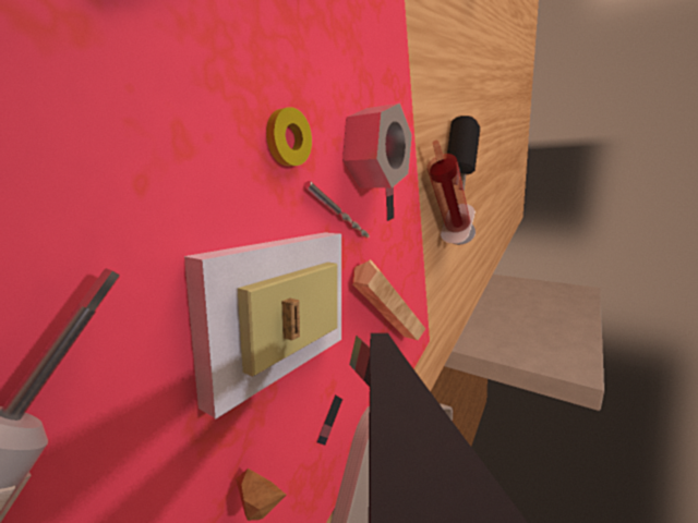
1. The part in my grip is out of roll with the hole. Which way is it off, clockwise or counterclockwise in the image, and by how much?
Clockwise, by 11°.

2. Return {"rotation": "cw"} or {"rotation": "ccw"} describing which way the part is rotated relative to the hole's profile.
{"rotation": "cw"}

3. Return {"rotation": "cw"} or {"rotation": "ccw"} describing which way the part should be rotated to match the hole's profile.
{"rotation": "ccw"}

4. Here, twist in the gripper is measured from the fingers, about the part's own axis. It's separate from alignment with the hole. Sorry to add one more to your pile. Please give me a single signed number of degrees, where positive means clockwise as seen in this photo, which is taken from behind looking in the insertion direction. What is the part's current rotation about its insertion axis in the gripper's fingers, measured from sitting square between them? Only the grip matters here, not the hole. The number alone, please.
12

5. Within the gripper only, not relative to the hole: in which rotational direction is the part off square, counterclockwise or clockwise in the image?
Clockwise

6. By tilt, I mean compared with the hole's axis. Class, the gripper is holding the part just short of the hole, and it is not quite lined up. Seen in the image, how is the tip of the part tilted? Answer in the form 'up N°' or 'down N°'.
up 17°

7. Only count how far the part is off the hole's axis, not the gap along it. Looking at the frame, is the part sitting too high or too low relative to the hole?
Too low

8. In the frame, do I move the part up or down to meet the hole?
up

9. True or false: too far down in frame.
True

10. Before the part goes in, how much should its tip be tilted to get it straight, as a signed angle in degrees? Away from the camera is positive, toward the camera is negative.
-26°

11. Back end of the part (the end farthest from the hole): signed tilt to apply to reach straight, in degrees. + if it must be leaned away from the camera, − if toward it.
26°

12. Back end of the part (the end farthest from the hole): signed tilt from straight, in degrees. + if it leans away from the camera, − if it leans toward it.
-26°
